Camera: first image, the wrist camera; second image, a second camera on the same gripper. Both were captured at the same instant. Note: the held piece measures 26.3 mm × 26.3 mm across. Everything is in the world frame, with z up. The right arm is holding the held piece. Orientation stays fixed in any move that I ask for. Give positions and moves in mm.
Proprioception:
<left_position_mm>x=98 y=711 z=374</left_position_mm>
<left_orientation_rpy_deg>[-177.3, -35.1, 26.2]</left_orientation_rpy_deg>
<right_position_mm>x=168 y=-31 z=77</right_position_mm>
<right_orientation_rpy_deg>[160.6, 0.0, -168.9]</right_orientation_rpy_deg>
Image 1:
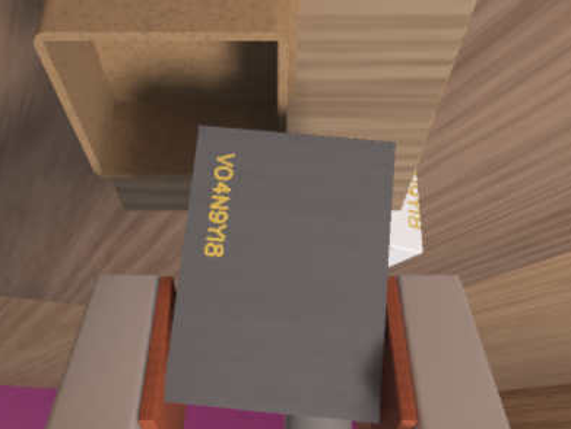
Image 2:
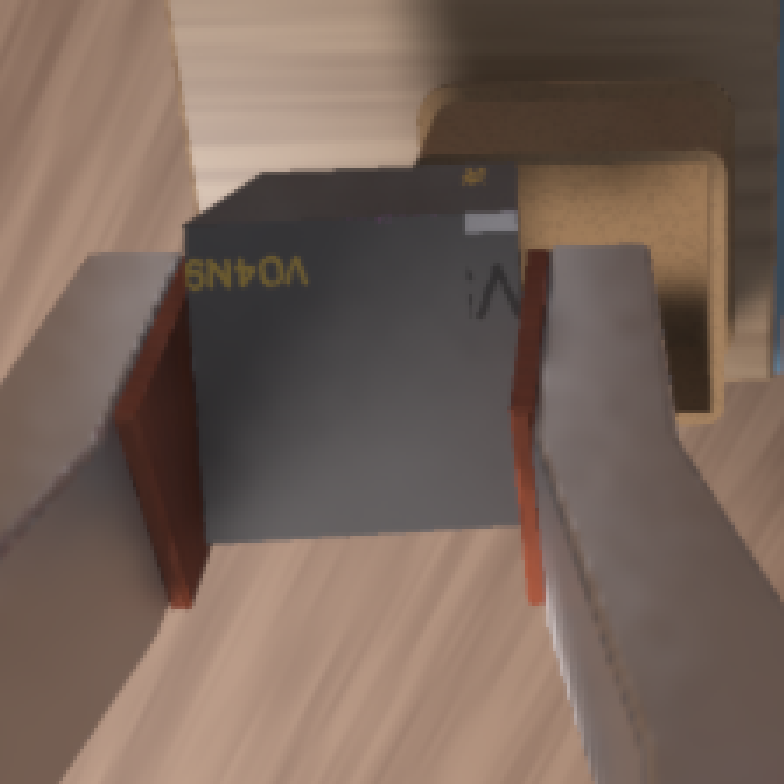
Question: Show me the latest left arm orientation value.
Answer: [-177.3, -35.1, 26.2]
